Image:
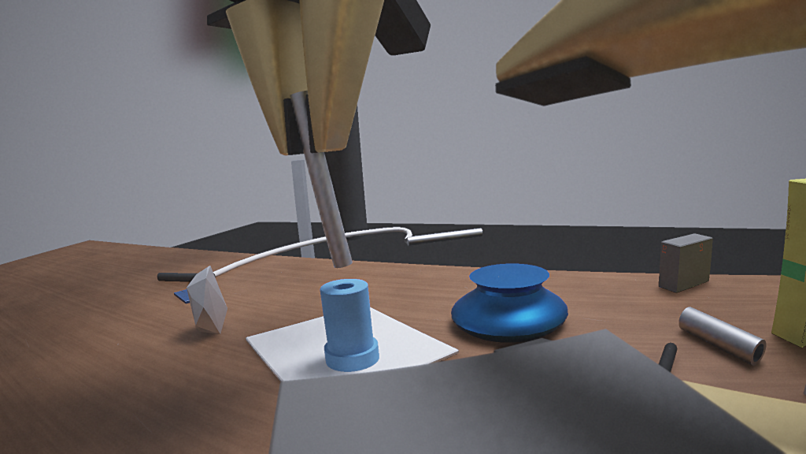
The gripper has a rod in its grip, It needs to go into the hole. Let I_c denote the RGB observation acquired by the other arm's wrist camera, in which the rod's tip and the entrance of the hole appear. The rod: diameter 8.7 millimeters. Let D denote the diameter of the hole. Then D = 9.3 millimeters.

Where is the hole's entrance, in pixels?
(343, 285)
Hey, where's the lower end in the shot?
(343, 264)
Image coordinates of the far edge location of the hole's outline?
(343, 282)
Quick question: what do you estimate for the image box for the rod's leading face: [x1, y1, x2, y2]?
[333, 260, 352, 268]
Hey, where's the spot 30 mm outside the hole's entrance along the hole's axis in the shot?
(336, 221)
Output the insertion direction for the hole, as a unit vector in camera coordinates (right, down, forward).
[0.07, 0.98, 0.19]
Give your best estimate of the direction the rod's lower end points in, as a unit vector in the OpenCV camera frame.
[0.22, 0.95, 0.23]
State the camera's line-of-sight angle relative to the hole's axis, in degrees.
73
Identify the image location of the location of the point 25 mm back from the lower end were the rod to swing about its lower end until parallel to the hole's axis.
(337, 209)
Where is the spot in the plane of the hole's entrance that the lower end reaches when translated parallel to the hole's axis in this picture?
(345, 285)
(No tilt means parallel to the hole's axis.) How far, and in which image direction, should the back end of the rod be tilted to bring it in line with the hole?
9° to the right
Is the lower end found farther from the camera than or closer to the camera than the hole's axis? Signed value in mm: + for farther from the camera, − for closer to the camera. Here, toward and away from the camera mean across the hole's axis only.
0
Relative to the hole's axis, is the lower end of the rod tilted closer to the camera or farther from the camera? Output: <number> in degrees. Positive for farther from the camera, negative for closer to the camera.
1
